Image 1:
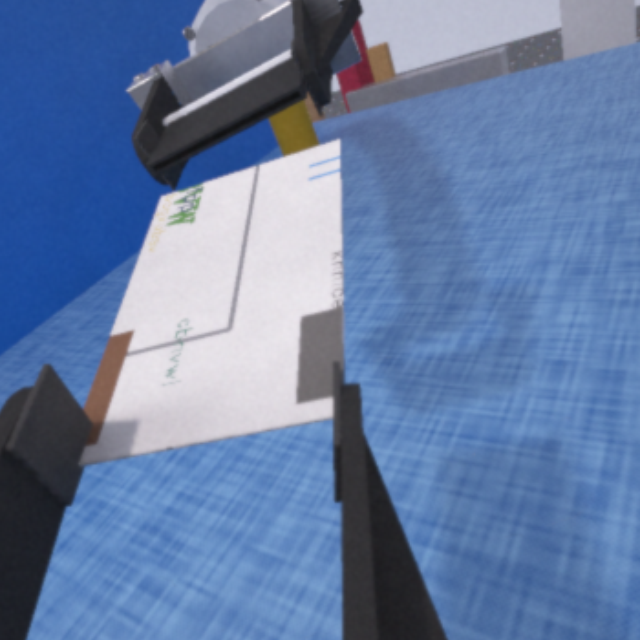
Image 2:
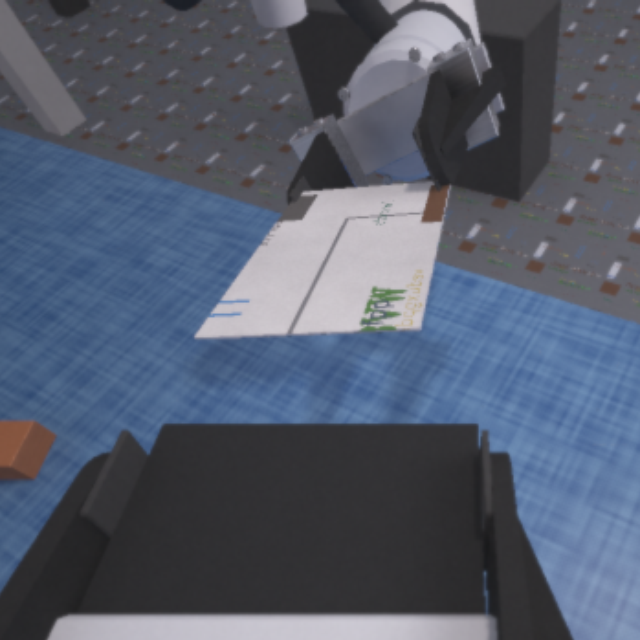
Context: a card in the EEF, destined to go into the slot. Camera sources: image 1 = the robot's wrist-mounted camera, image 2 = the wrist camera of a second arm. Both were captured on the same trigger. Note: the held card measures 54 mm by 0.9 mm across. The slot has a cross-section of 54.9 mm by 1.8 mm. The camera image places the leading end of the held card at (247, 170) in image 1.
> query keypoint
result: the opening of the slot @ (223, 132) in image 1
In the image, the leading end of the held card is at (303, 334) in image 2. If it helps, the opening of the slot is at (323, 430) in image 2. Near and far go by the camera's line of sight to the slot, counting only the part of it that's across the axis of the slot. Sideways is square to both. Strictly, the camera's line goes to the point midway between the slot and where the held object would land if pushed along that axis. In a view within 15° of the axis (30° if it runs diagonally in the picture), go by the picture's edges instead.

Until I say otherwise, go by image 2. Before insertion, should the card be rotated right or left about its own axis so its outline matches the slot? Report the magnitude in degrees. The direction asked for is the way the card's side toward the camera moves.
Right, 6.1°

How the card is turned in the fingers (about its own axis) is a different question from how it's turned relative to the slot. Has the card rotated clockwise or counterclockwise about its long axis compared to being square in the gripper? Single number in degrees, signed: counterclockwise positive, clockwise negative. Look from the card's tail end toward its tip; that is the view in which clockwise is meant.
18.2

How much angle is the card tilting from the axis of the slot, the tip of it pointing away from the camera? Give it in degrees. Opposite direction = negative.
-3.0

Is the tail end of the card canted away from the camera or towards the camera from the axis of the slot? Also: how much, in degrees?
Away, 3.0°

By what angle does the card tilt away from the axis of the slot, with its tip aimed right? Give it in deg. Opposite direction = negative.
-6.1

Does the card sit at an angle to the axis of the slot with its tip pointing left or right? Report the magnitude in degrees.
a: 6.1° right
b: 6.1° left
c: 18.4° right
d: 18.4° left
b

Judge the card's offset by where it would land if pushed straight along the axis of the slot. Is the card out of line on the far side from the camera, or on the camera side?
On the far side from the camera, 6.4 mm.
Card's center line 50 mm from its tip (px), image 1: (222, 296)
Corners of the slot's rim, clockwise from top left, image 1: (153, 166), (296, 91), (299, 96), (157, 170)
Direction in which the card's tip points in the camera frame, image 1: [-0.02, -0.78, 0.62]
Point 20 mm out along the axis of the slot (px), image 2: (337, 356)
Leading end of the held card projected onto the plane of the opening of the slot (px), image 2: (275, 440)
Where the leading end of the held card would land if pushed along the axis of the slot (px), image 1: (255, 128)
